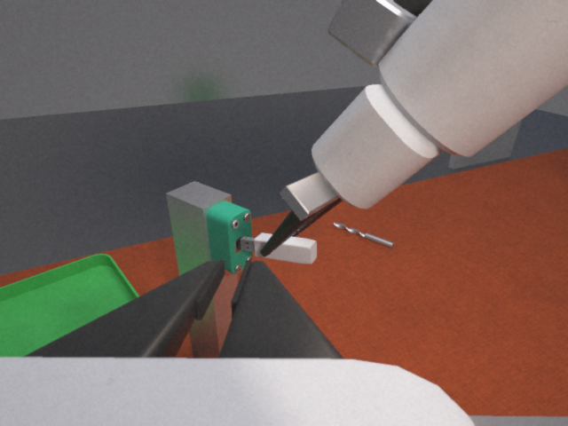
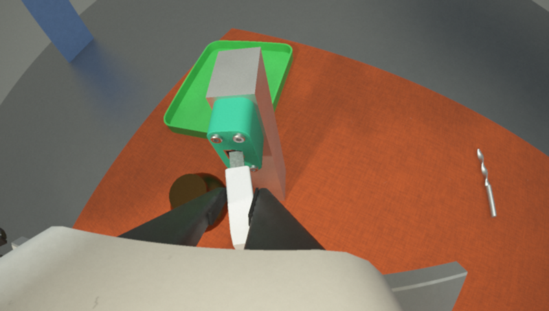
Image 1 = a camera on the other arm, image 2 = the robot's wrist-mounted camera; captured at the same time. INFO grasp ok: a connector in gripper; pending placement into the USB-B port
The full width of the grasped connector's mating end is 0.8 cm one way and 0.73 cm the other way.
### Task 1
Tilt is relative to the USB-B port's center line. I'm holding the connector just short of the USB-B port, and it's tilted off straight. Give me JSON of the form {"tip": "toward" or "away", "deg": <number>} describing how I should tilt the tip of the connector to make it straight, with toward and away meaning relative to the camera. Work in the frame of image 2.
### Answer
{"tip": "toward", "deg": 11}
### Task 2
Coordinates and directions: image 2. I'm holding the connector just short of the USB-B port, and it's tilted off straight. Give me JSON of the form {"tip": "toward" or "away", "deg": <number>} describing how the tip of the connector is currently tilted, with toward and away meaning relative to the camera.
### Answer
{"tip": "away", "deg": 11}
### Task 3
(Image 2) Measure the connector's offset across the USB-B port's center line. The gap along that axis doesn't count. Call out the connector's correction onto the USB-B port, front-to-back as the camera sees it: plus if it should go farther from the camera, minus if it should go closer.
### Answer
+1.6 mm
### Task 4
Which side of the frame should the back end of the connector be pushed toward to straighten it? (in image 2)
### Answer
Left
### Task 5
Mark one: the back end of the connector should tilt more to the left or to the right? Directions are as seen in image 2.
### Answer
left
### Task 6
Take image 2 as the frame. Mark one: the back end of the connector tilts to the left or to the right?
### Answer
right
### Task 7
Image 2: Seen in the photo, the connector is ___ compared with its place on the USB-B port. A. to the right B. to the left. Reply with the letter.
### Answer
A
